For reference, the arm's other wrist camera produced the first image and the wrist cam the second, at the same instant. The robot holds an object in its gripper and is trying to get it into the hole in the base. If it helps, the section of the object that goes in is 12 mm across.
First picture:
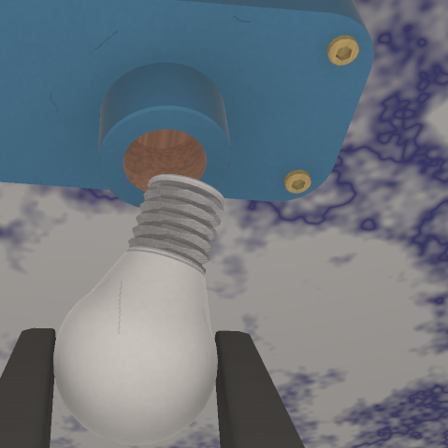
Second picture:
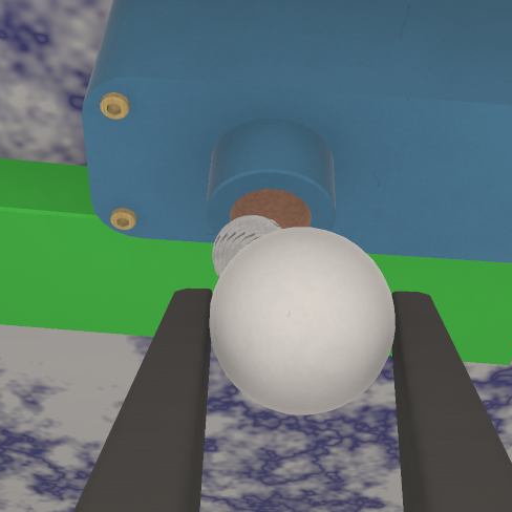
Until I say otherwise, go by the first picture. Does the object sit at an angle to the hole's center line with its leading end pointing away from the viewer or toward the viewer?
Toward
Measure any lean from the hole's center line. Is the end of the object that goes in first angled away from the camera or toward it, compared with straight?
toward
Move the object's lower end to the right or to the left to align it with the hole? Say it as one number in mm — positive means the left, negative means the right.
3.1
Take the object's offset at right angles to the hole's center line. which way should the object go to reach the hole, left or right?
left
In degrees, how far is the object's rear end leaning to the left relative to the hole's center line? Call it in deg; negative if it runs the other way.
20
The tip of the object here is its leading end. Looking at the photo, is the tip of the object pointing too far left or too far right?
It's pointing too far right.
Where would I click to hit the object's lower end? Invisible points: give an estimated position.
(187, 190)
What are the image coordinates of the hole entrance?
(164, 163)
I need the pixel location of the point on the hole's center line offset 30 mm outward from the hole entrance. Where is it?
(173, 316)
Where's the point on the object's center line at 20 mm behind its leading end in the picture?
(147, 320)
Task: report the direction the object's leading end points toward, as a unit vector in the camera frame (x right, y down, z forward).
[0.31, -0.92, 0.24]
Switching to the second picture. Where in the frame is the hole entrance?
(270, 218)
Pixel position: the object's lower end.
(249, 250)
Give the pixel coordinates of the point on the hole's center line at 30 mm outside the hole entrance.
(265, 386)
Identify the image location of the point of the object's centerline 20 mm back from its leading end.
(287, 301)
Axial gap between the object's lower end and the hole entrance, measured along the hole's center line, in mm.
6.6 mm
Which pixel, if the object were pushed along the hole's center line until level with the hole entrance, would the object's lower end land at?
(250, 218)
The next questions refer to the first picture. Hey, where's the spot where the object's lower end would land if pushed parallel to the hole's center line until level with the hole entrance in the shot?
(185, 162)
